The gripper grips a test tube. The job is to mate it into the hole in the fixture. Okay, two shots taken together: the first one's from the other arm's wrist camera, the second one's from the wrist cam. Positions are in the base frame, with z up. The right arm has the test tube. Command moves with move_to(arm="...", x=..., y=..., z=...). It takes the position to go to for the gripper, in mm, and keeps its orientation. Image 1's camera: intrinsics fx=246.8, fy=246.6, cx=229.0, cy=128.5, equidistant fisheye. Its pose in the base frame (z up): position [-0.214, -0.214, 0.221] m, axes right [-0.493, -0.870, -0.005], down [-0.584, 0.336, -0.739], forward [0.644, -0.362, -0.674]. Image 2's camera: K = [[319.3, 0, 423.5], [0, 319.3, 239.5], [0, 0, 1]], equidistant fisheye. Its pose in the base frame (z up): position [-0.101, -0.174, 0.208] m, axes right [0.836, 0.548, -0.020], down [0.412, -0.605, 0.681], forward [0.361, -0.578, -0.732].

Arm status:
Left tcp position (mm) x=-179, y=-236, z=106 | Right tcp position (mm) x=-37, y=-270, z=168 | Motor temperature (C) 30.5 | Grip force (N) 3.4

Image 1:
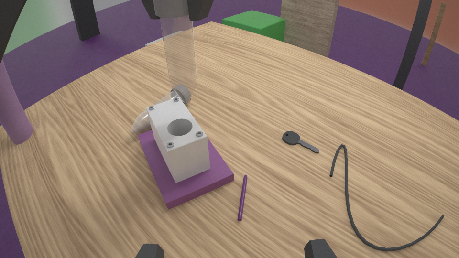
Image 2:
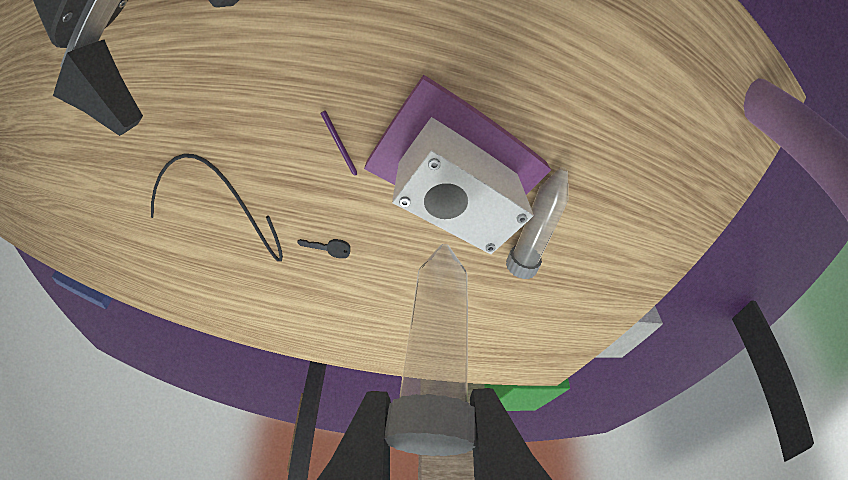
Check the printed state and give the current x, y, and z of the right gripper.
x=-37, y=-270, z=168
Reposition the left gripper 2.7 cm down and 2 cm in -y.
move_to(arm="left", x=-179, y=-256, z=79)
